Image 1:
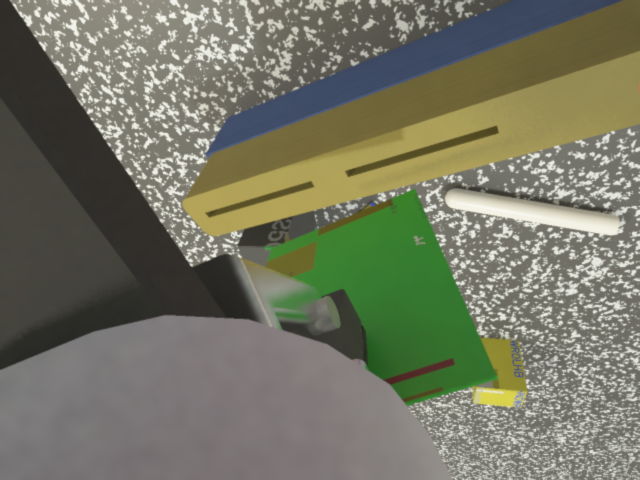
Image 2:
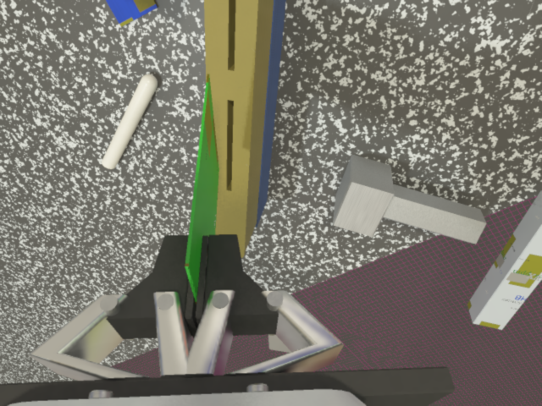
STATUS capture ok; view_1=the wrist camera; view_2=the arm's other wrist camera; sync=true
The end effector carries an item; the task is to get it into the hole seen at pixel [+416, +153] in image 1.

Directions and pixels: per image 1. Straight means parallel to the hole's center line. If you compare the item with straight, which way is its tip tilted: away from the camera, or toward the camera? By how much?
Away from the camera, 20.2 degrees

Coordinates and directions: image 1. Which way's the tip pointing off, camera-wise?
Away from the camera.

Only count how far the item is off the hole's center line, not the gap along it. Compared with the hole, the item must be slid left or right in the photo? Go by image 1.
Right

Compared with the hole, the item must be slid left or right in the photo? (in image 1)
Right

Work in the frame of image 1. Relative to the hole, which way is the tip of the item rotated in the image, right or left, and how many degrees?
Left, 6.2 degrees

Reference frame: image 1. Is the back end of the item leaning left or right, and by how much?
Right, 6.2°

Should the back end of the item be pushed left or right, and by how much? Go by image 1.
Left, 6.2°

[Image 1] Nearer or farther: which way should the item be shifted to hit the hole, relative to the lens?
Nearer

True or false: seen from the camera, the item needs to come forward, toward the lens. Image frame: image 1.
True

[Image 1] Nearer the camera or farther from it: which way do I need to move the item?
Nearer the camera.
